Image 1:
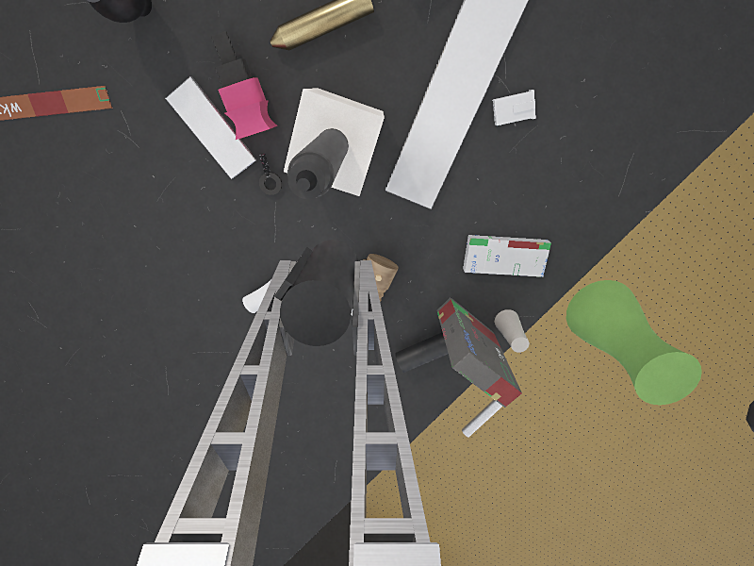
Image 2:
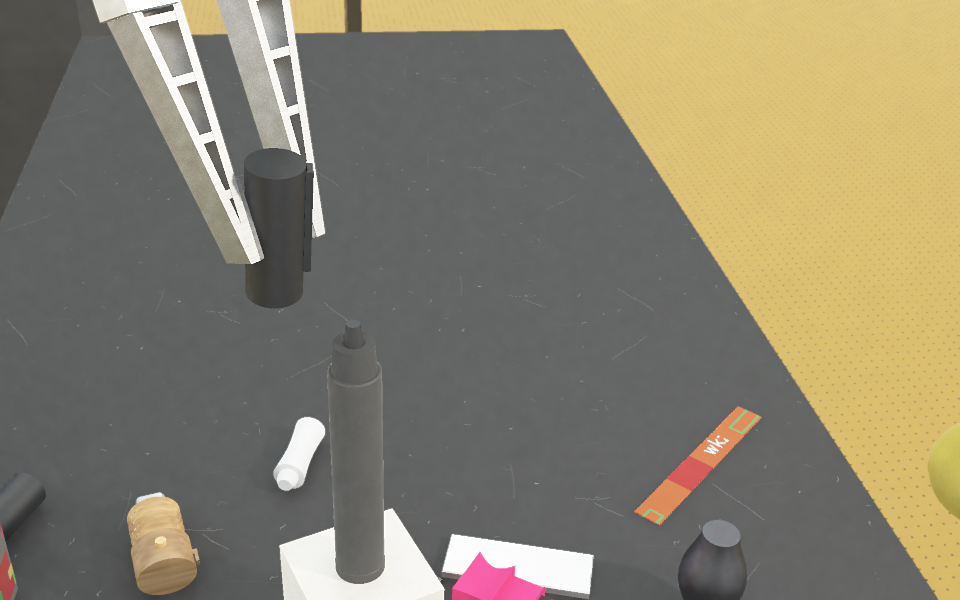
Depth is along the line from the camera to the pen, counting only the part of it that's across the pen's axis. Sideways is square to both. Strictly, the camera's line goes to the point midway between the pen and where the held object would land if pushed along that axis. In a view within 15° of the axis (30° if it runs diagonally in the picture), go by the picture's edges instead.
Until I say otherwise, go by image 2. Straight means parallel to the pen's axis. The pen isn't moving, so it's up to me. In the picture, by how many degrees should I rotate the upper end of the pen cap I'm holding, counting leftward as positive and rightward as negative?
4°
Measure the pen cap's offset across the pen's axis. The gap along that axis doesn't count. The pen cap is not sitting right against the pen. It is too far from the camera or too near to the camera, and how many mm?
Too far from the camera, by 18.0 mm.
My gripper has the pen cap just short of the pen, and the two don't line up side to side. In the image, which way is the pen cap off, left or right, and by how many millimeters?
Left, 26.0 mm
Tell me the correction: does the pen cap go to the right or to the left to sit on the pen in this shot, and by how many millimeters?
To the right, 26.0 millimeters
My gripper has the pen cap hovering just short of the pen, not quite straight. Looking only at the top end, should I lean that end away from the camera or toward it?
Away from the camera.
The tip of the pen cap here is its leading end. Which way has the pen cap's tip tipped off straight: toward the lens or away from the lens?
Away from the lens, by 5°.
